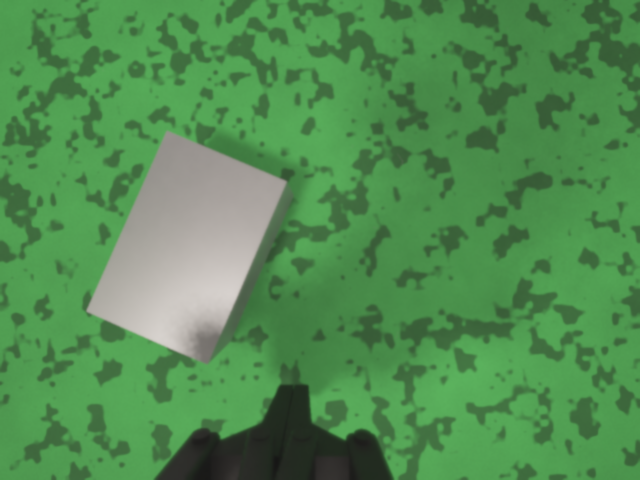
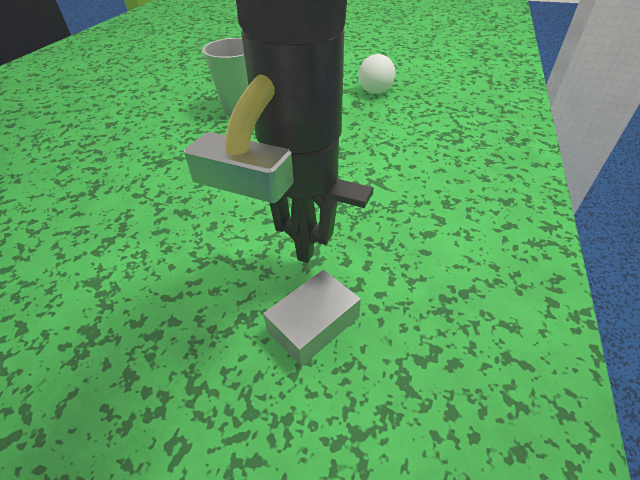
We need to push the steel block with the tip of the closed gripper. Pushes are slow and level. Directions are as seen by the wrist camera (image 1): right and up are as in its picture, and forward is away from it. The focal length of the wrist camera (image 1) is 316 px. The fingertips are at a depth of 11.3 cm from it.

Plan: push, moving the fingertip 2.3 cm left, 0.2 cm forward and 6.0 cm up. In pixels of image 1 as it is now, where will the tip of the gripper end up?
(232, 234)

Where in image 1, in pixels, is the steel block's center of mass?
(202, 246)

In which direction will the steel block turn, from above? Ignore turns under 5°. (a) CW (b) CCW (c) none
b
